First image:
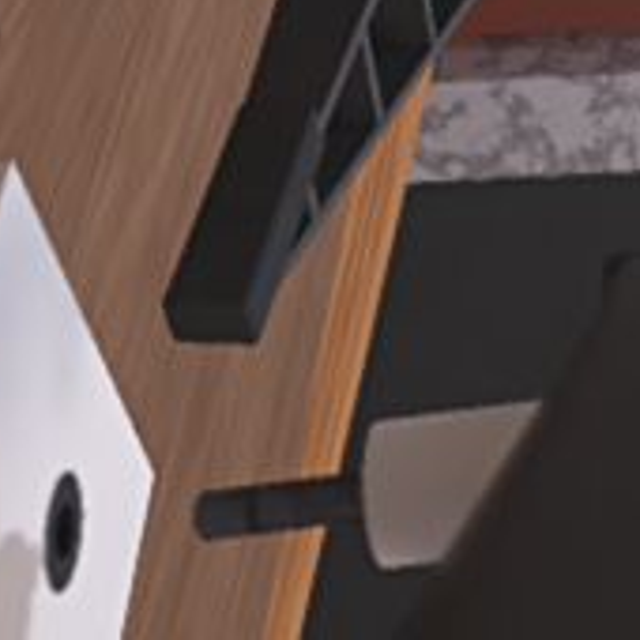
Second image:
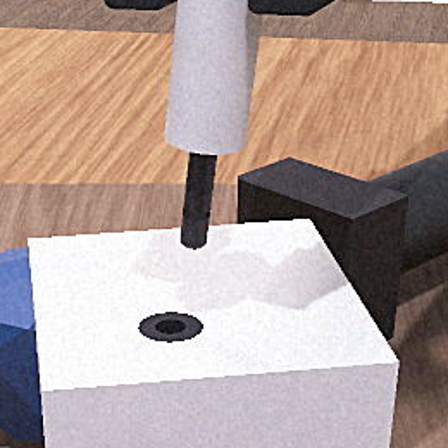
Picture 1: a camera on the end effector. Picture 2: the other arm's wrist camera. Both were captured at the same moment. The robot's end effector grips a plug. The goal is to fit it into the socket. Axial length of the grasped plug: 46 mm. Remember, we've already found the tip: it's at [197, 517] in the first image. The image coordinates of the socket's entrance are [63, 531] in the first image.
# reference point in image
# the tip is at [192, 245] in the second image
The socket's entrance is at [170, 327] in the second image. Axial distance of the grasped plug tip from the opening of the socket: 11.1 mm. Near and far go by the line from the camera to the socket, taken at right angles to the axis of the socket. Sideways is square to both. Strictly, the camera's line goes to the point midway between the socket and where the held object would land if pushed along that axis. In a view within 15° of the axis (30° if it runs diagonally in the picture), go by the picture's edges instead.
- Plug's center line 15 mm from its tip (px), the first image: [394, 492]
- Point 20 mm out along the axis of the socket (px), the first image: [326, 518]
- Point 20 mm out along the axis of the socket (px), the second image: [169, 183]
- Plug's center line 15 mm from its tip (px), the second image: [205, 132]
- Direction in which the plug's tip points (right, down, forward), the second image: [-0.07, 0.83, 0.56]
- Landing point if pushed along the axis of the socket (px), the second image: [192, 321]
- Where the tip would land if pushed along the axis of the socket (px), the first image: [49, 524]

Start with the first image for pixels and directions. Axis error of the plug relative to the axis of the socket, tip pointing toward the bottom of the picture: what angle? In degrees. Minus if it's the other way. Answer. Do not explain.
4

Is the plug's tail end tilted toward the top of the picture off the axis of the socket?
Yes

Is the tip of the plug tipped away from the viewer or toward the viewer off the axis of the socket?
Away

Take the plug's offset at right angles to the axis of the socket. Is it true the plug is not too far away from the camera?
Yes

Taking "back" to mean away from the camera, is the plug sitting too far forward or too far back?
too far forward

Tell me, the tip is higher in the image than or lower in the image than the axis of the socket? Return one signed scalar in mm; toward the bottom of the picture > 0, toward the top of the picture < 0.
-0.5
